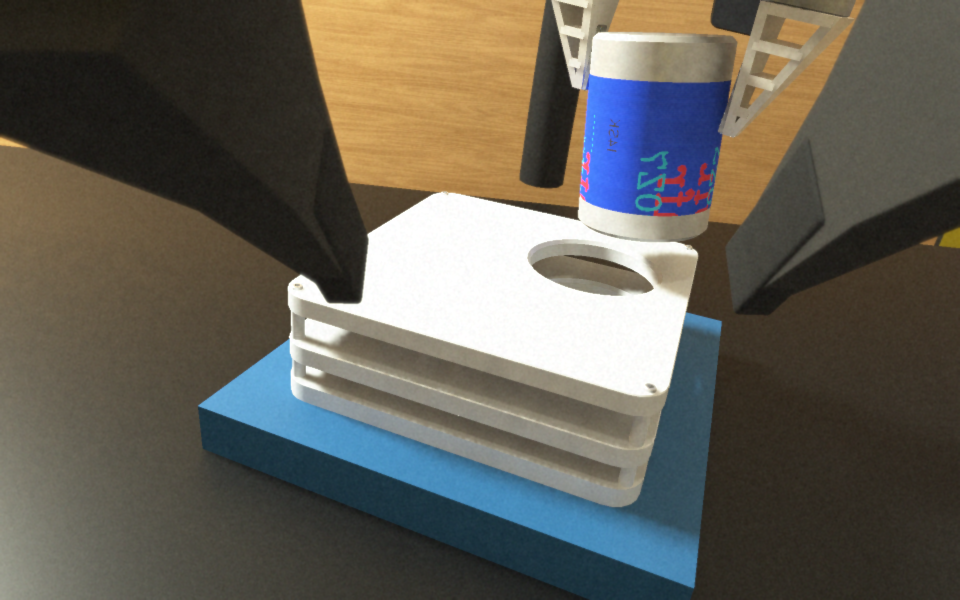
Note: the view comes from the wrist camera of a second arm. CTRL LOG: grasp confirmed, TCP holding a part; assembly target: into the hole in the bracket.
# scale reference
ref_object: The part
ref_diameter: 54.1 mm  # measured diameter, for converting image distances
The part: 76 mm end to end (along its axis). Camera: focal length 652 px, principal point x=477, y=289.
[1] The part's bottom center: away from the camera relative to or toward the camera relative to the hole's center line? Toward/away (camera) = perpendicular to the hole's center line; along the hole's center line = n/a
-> away

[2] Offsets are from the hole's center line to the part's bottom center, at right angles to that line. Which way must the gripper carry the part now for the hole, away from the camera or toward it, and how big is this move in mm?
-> Toward the camera, 10.3 mm.

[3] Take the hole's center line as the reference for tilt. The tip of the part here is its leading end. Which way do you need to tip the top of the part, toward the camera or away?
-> toward

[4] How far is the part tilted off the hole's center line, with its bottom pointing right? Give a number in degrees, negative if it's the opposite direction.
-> +5

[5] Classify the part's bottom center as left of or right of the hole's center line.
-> right

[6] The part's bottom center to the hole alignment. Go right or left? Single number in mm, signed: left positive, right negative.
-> +15.9

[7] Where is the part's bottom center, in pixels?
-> x=641, y=223

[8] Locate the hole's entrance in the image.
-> x=594, y=264

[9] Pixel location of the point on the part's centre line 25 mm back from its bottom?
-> x=648, y=166

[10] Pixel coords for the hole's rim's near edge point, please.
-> x=586, y=290

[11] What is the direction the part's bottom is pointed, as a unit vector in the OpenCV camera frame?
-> [-0.02, 0.92, 0.39]

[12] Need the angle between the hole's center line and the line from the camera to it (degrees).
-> 67

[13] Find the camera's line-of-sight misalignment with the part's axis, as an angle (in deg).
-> 74

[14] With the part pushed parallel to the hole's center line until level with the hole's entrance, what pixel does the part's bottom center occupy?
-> x=632, y=263
